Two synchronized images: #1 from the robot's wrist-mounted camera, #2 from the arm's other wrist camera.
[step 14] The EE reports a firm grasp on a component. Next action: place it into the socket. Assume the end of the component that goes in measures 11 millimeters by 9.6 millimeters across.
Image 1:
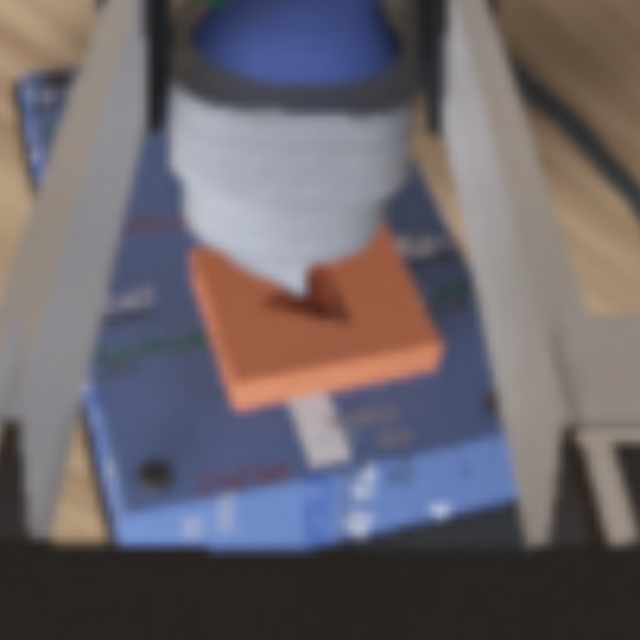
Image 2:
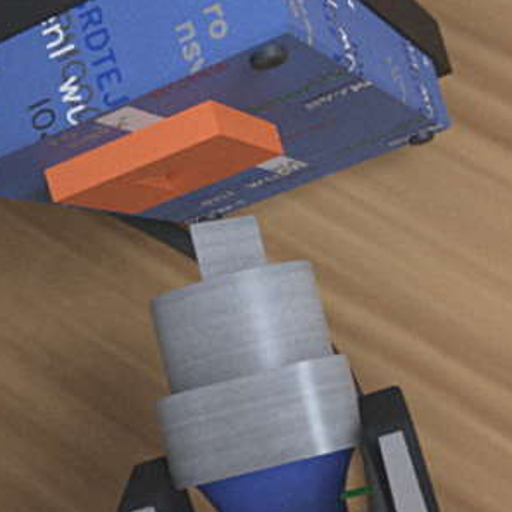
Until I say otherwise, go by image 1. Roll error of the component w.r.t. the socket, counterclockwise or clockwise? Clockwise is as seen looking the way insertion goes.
clockwise
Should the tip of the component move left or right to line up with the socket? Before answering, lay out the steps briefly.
Tip at (279, 265), socket at (311, 296)
Gap along the axis ≈ 9.9 mm
Pushed straight in, it lands at (279, 315)
Its miss has a component of 32.2 px left
Scale that way ≈ 7.17 px/mm
Offset = 32.2 / 7.17 = 4.5 mm
Answer: right
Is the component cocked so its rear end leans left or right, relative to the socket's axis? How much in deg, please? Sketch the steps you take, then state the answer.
Tip at (279, 265)
30 mm back along its center line: (293, 92)
If it were straight, that would be at (280, 88)
The difference has a component of 12.4 px right
At about 8.16 px/mm, that's 12.4 / 8.16 = 1.5 mm
Its rear end leans asin(1.5 / 30) = 3° that way, so its tip points left
Answer: right, 3 degrees
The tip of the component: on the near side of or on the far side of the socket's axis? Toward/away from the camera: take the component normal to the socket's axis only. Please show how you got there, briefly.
Image 1: tip at (279, 265), socket at (311, 296)
Image 2: tip at (215, 225), socket at (173, 177)
Let g be the gap along the axis, d the offset away from image 1's camera, and s the offset to the right in image 1
s ≈ -4.5 mm
In image 1 it looks 4.1 mm out along the axis: 0.7 g + 0.71 d + 0.01 s = 4.1
In image 2 it looks 8.7 mm out along the axis: 0.97 g + 0.22 d + 0.03 s = 8.7
Solving: g = 10.0 mm, d = -4.0 mm
Answer: near side
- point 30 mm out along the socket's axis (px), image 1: (315, 131)
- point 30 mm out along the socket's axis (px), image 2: (228, 359)
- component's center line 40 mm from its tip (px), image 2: (277, 477)
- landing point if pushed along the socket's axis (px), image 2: (196, 163)
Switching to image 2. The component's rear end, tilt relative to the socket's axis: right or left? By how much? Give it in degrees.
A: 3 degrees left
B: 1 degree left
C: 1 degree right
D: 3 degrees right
A
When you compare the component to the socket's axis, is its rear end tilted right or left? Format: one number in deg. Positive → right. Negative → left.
-3
